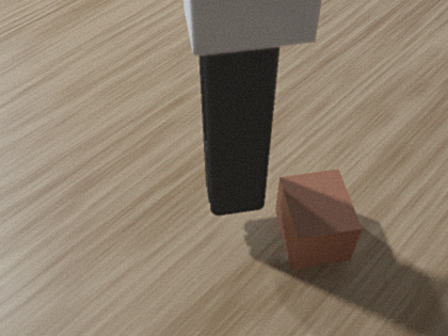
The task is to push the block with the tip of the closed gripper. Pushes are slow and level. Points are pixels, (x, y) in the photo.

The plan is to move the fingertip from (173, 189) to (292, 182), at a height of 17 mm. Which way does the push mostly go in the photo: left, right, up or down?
right

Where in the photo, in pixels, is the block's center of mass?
(315, 219)

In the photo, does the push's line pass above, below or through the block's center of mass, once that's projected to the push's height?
Above it

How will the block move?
It slides, and turns clockwise by about 35° (seen from above).
